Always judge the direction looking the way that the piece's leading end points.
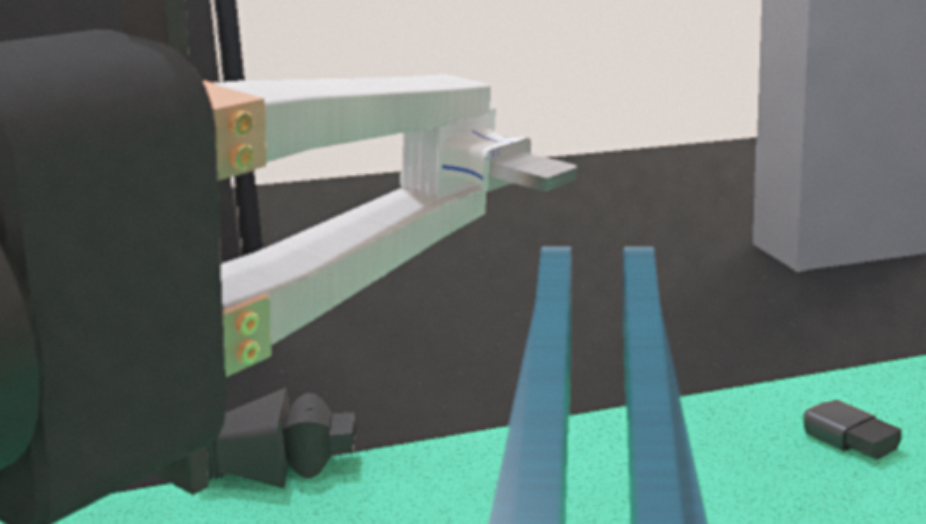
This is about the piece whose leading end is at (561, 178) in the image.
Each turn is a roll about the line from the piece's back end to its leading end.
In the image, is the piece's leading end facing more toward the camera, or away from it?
Toward
